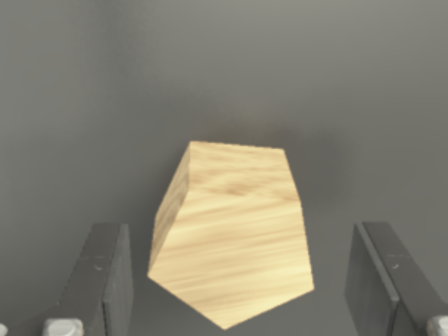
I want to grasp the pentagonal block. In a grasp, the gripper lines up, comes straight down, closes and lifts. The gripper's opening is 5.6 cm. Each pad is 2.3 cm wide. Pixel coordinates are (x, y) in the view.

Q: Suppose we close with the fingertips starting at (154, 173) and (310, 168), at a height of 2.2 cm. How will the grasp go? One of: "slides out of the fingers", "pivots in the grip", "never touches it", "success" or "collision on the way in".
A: success
